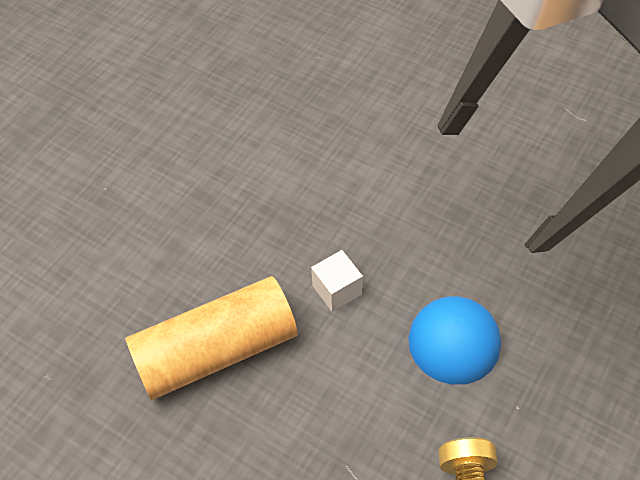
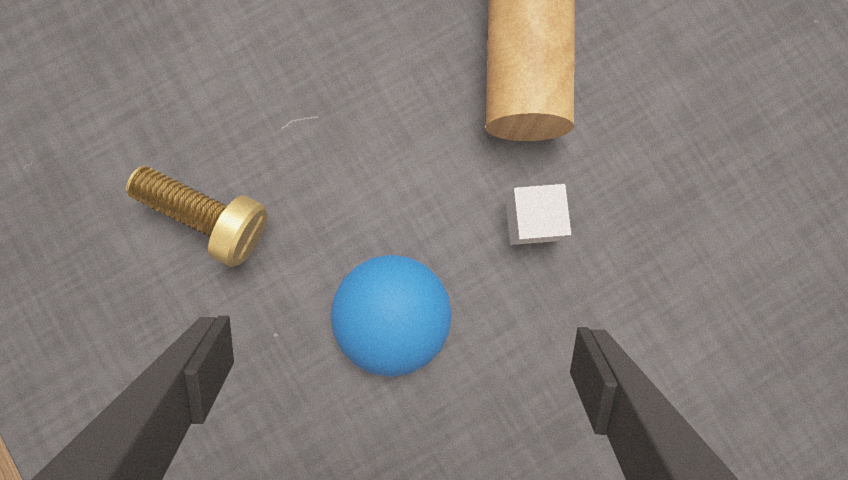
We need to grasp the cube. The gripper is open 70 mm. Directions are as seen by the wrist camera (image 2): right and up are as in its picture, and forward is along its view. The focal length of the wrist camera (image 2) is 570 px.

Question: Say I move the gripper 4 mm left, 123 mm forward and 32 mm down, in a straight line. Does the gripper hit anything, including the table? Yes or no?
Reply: No

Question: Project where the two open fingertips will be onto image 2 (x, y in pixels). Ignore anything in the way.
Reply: (321, 363) and (486, 368)

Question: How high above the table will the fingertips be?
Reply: 18 mm
